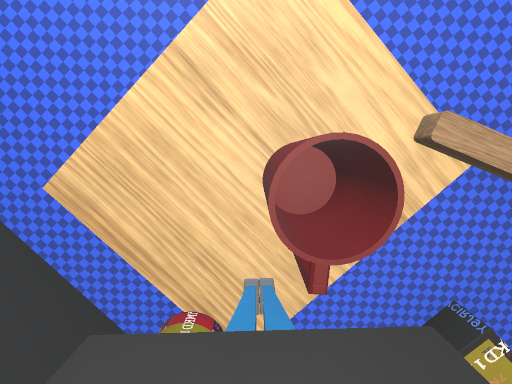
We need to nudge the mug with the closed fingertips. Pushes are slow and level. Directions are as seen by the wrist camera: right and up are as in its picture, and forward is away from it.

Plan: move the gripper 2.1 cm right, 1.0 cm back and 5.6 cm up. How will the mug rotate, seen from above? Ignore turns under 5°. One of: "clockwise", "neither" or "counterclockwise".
clockwise
